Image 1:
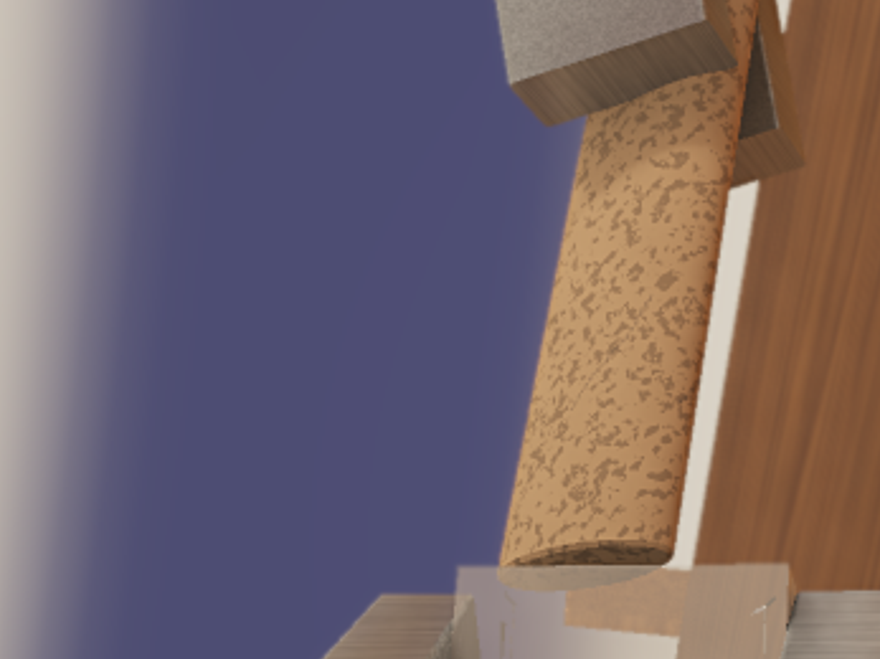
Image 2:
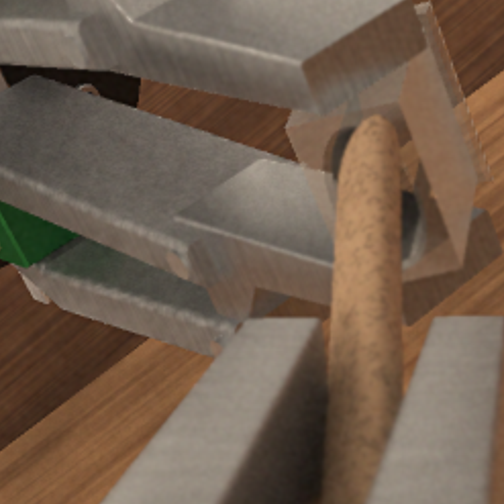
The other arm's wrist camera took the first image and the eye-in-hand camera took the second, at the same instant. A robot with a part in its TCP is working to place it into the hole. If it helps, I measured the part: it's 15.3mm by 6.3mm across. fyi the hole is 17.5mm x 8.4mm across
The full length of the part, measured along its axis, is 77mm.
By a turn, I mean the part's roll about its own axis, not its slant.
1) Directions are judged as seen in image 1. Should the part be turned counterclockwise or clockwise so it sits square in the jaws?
Clockwise

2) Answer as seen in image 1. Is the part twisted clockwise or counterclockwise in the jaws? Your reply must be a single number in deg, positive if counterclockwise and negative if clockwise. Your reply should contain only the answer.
15.5

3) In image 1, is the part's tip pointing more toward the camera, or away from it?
Toward

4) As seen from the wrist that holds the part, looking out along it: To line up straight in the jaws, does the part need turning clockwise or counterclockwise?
Counterclockwise

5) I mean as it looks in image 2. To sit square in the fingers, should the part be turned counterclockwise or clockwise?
Counterclockwise
